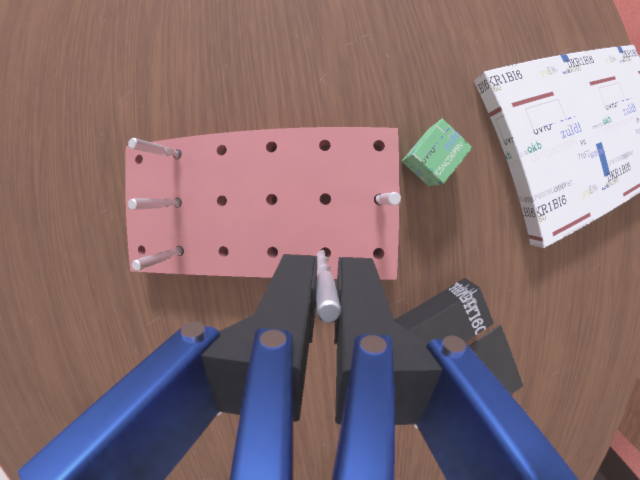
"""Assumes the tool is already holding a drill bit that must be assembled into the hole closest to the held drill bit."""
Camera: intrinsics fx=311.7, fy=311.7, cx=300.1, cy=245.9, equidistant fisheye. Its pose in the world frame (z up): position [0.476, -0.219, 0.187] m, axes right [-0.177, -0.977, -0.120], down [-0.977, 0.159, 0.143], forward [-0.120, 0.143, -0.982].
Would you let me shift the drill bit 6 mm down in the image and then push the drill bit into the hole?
No. Tilt the drill bit's rear end 5 deg left, pivoting on its leading end. Then make that move, and slide it straight in.
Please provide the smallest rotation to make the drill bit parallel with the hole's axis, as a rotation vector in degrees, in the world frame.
[-4, 3, 0]
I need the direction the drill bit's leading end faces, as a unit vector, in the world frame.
[0.04, 0.08, -1.00]
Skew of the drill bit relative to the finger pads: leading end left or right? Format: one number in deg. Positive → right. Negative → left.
-3
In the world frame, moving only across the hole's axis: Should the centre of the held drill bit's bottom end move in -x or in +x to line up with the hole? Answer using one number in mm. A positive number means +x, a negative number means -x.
-6
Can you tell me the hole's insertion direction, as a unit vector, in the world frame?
[0.00, 0.00, -1.00]
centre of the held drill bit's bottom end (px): (321, 256)
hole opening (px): (325, 252)
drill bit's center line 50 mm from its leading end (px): (327, 296)
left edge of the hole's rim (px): (319, 252)
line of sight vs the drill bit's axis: 12 deg
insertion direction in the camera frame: [0.12, -0.14, 0.98]
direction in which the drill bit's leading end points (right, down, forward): [0.04, -0.17, 0.98]
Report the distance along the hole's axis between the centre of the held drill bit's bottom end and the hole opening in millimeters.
Hard to tell when looking along the axis: about 33 to 51 mm. A side view would settle it.
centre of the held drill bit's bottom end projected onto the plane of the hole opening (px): (325, 242)
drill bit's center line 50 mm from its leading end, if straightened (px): (310, 290)
